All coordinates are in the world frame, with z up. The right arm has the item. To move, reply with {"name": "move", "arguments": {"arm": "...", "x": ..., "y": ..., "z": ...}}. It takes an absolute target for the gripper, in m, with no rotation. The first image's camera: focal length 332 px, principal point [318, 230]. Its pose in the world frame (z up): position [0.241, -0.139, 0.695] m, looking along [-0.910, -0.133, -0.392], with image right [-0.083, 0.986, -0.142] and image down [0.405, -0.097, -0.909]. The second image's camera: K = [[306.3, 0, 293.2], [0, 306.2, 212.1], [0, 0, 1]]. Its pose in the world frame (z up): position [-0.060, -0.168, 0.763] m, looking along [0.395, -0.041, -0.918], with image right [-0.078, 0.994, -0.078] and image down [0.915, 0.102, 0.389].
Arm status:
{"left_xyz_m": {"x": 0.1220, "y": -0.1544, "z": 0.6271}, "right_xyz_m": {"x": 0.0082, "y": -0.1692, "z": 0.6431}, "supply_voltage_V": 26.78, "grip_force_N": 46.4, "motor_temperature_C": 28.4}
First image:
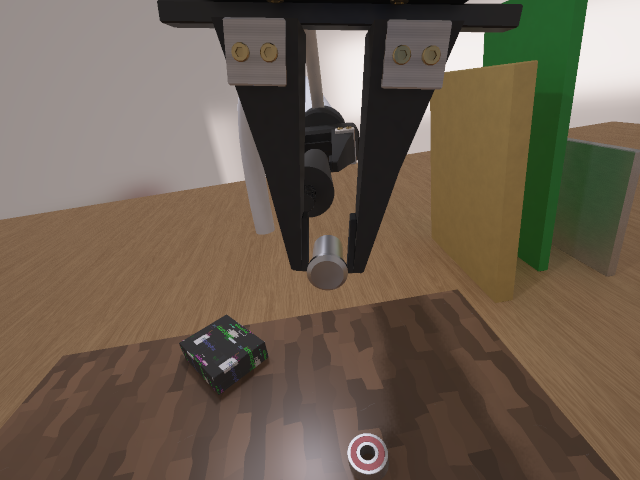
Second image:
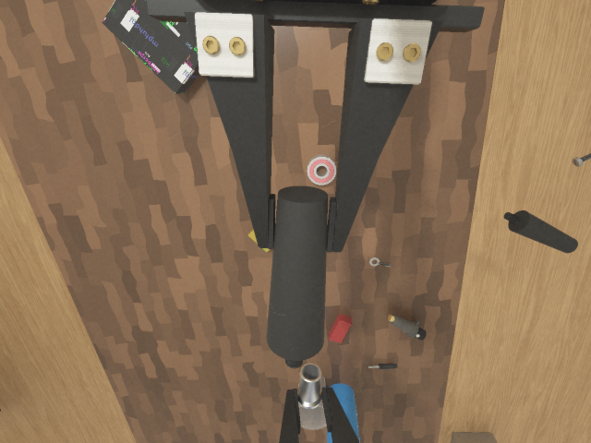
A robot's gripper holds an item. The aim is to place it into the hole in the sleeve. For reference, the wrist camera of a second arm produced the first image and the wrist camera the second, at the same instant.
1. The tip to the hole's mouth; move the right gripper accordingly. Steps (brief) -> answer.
Now at {"x": 0.0082, "y": -0.1692, "z": 0.6431}
Move by {"x": 0.0240, "y": 0.0112, "z": -0.0146}
x: 0.0082 + 0.0240 = 0.0322
y: -0.1692 + 0.0112 = -0.1580
z: 0.6431 - 0.0146 = 0.6285
=> {"name": "move", "arguments": {"arm": "right", "x": 0.0322, "y": -0.1580, "z": 0.6285}}
